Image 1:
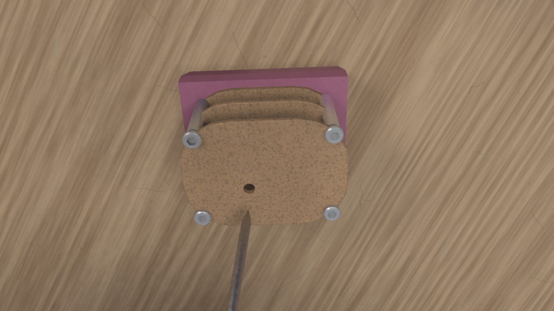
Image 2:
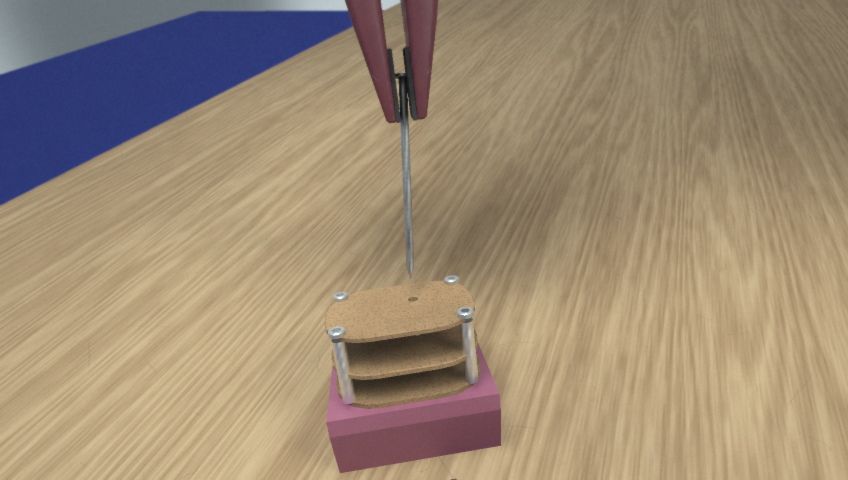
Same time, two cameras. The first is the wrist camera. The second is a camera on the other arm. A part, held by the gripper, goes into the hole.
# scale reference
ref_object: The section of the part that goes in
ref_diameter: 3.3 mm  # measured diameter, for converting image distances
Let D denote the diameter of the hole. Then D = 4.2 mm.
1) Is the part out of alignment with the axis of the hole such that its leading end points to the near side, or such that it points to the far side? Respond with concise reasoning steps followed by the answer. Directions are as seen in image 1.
Leading end at (248, 210)
30 mm back along its center line: (236, 285)
If it were straight, that would be at (244, 272)
The difference has a component of 14.5 px to the far side
At about 2.51 px/mm, that's 14.5 / 2.51 = 5.8 mm
Its tail end leans asin(5.8 / 30) = 11° that way, so its leading end points to the near side
So: near side
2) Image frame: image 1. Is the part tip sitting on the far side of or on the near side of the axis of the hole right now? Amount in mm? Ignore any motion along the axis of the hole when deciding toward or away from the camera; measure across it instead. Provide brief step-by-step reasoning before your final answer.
Image 1: leading end at (248, 210), hole at (249, 188)
Image 2: leading end at (410, 278), hole at (412, 299)
Let g be the gap along the axis, d the offset away from image 1's camera, and s the offset to the right in image 1
s ≈ 0.2 mm
In image 1 it looks 7.7 mm out along the axis: 0.56 g + 0.83 d = 7.7
In image 2 it looks 8.5 mm out along the axis: 0.91 g + 0.41 d + 0.03 s = 8.5
Solving: g = 7.4 mm, d = 4.3 mm
So: 4.3 mm to the far side
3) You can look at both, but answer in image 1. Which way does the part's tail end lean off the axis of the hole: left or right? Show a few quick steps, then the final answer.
Leading end at (248, 210)
30 mm back along its center line: (236, 285)
If it were straight, that would be at (244, 272)
The difference has a component of 7.8 px left
At about 3.41 px/mm, that's 7.8 / 3.41 = 2.3 mm
Its tail end leans asin(2.3 / 30) = 4° that way, so its leading end points right
So: left
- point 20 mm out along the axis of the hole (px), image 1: (247, 223)
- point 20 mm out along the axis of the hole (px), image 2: (406, 252)
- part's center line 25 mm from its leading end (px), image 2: (408, 216)
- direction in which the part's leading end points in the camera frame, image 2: [0.04, 0.99, 0.12]
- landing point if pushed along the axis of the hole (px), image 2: (412, 294)
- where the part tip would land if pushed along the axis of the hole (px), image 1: (249, 198)
